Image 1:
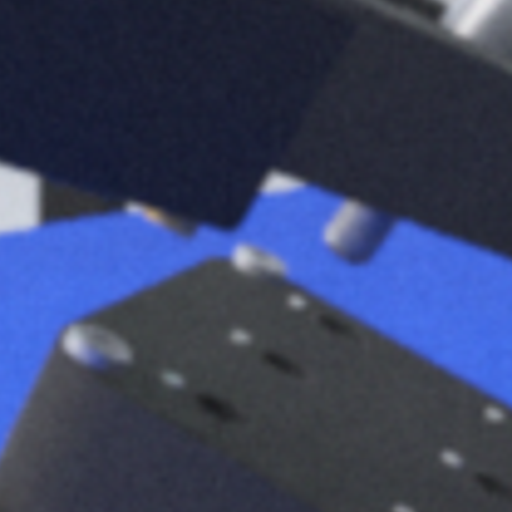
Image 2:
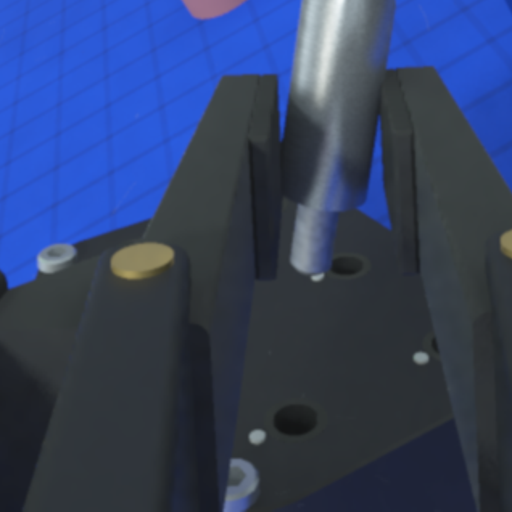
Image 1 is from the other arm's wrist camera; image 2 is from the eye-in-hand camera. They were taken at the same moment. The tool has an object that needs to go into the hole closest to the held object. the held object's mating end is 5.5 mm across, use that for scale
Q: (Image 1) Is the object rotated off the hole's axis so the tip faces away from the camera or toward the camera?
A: Away
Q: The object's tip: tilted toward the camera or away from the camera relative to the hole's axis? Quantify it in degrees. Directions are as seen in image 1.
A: Away, 6 degrees
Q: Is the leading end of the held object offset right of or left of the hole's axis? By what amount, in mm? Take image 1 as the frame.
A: Right, 3.6 mm
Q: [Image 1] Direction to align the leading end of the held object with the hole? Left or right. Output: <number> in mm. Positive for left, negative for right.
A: 3.6
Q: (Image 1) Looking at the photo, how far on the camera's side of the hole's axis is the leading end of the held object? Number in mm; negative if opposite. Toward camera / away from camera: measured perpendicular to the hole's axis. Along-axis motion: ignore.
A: 0.4
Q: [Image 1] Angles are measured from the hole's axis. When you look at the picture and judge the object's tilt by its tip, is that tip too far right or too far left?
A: The tip is too far left.
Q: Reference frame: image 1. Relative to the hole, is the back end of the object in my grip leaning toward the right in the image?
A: Yes
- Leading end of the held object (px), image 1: (341, 252)
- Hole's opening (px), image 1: (220, 409)
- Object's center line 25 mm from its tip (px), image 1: (494, 55)
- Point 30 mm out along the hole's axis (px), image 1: (354, 150)
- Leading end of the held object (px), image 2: (309, 268)
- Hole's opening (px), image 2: (295, 419)
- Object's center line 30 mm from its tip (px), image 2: (341, 51)
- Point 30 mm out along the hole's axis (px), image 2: (283, 208)
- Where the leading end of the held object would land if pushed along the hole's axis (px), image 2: (317, 408)
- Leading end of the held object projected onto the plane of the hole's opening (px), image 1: (250, 426)
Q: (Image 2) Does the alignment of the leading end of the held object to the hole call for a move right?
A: No
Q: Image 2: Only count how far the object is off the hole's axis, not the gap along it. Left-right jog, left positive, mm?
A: 3.1 mm
